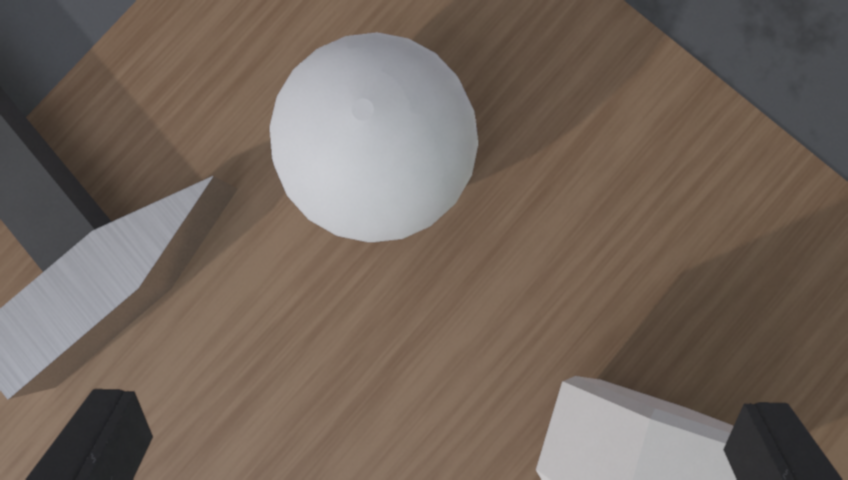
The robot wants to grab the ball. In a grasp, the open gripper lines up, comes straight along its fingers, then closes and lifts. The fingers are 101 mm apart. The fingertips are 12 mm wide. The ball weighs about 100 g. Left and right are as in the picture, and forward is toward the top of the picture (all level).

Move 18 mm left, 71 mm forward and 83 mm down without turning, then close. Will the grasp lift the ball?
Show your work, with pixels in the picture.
Open fingertips: (224, 138) and (539, 141)
Their height above the table: 47 mm
Way in: clear.
The fingers overlap it by 24 mm from their tips.
Width at the pads: 64 mm
Once gripped, the pads press on it about 15° from head-on.
Weight: about 100 g
Center of mass: (375, 140)
The pads can hold that.
Answer: Yes.

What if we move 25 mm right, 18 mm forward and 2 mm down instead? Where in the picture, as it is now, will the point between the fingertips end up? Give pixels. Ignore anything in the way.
(576, 316)

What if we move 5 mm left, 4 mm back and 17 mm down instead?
(412, 424)
